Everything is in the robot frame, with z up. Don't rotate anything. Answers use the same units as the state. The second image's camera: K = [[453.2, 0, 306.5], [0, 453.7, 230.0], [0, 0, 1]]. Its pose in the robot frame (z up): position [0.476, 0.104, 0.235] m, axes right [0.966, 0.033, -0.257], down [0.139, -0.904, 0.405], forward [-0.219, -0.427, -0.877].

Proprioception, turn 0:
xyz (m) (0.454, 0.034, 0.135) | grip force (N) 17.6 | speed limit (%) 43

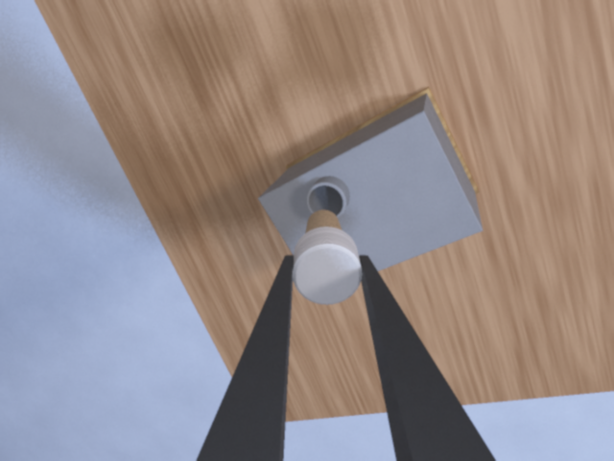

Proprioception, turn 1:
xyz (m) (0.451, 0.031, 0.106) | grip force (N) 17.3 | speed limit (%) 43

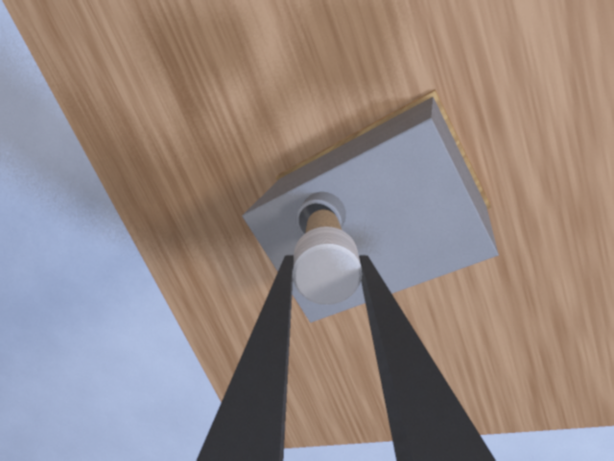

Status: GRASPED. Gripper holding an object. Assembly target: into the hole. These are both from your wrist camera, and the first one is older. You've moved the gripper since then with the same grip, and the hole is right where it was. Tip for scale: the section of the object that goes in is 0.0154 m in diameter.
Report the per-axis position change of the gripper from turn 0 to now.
(-0.003, -0.003, -0.029)
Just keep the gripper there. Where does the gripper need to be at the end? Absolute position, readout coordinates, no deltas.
(0.451, 0.031, 0.106)
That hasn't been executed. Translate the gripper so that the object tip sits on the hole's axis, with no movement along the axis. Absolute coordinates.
(0.448, 0.030, 0.106)
